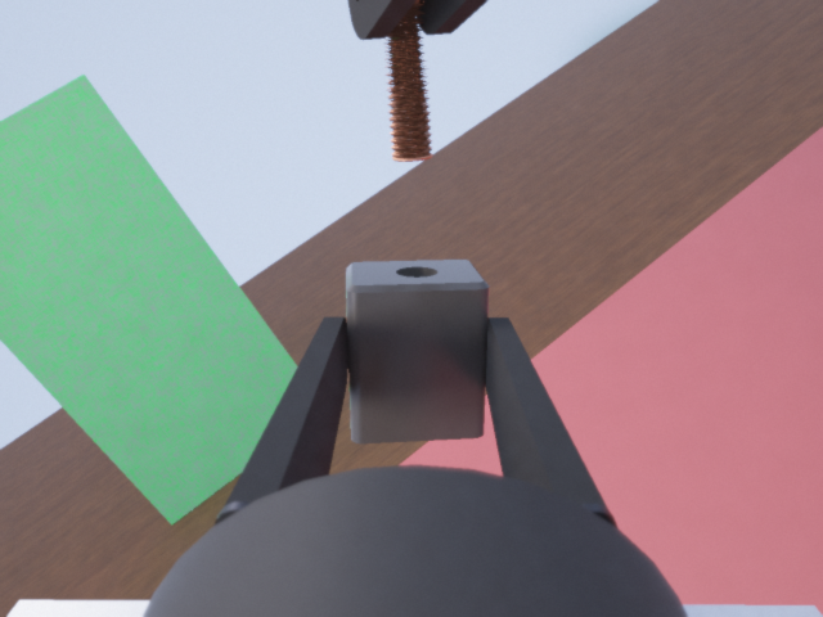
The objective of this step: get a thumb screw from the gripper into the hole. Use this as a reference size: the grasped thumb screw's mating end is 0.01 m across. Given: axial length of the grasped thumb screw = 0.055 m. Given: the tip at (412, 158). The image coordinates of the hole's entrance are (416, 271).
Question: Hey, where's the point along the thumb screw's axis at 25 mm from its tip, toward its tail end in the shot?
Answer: (404, 43)
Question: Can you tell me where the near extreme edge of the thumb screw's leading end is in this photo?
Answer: (412, 161)
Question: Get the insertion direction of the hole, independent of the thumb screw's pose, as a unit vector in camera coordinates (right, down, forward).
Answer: [0.00, 0.95, 0.30]
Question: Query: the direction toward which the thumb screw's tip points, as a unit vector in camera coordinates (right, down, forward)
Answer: [0.07, 0.92, 0.38]
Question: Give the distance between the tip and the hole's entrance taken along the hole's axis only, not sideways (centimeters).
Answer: 2.67 cm
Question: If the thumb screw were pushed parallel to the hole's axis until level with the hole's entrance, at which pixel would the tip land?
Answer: (412, 268)
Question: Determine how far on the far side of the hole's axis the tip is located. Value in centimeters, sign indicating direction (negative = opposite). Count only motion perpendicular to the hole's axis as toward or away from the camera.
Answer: 0.31
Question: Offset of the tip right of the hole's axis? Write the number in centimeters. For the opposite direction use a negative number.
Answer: -0.10
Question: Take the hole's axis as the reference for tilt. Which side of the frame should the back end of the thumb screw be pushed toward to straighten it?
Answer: Right
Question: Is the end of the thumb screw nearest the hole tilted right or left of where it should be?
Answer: right
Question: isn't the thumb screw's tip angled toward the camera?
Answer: no
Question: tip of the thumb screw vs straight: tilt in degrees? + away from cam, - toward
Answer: +4.8°
